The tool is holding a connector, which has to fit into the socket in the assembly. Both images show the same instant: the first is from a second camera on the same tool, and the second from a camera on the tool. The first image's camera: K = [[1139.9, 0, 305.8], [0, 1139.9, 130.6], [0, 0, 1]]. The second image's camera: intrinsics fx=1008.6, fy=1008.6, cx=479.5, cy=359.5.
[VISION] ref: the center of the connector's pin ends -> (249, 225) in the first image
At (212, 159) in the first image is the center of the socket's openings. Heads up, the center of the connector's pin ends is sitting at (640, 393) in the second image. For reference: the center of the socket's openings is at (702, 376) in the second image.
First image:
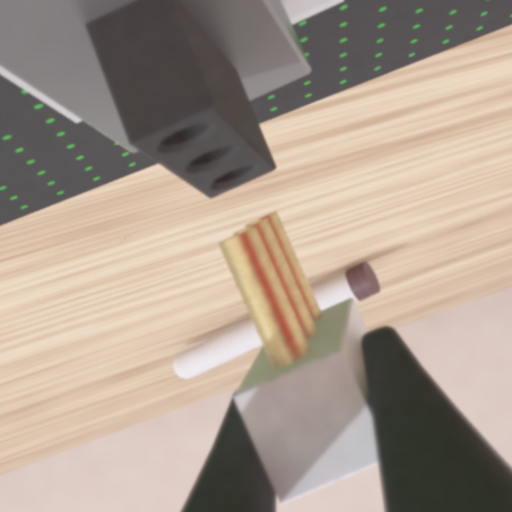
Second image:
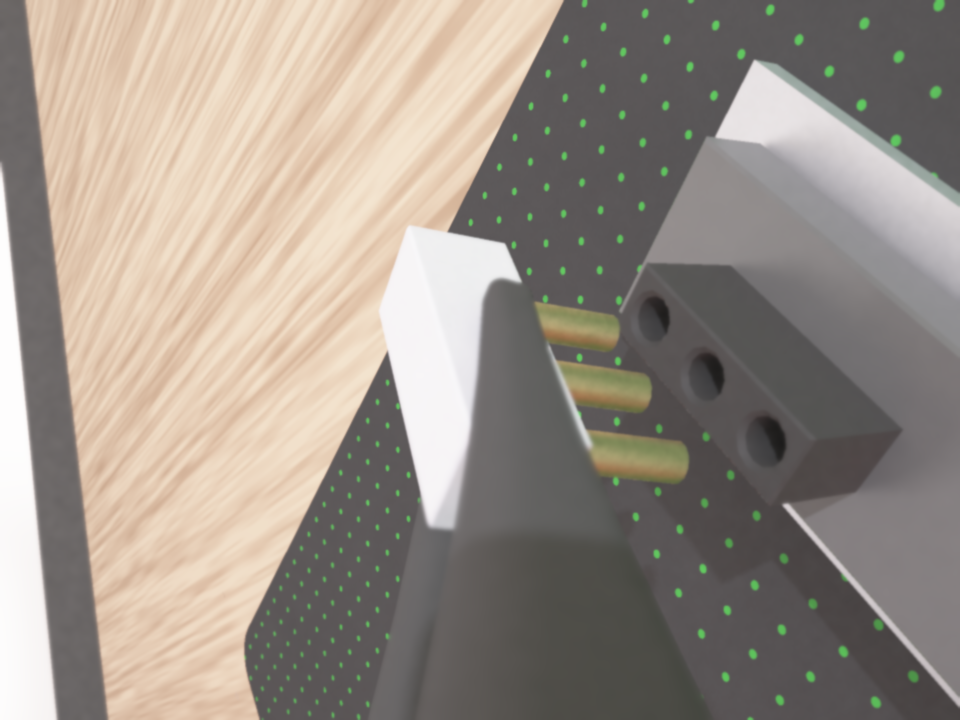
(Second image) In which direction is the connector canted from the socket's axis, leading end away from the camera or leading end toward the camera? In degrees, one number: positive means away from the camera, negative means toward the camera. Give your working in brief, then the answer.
If it were straight, the connector would be seen about 48° from end-on
It's seen about 59° from end-on
Its tail end leans 59 - 48 = 11° away from the camera, so its leading end points toward the camera
So: -11
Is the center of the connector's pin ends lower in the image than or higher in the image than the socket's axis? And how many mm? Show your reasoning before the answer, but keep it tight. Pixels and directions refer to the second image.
Leading end at (640, 393), socket at (702, 376)
Gap along the axis ≈ 10.1 mm
Pushed straight in, it lands at (700, 389)
Its miss has a component of 12.2 px down in the image
Scale that way ≈ 7.94 px/mm
Offset = 12.2 / 7.94 = 1.5 mm
So: 1.5 mm lower
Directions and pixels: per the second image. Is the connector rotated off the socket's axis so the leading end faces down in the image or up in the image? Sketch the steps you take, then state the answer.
Leading end at (640, 393)
20 mm back along its center line: (488, 371)
If it were straight, that would be at (504, 402)
The difference has a component of 31.8 px up in the image
At about 8.97 px/mm, that's 31.8 / 8.97 = 3.5 mm
Its tail end leans asin(3.5 / 20) = 10° that way, so its leading end points down in the image
So: down
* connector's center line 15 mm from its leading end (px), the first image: (298, 335)
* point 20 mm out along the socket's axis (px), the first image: (269, 303)
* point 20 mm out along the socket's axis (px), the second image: (578, 384)
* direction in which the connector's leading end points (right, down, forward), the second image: [0.92, 0.13, 0.37]
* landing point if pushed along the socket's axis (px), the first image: (221, 154)
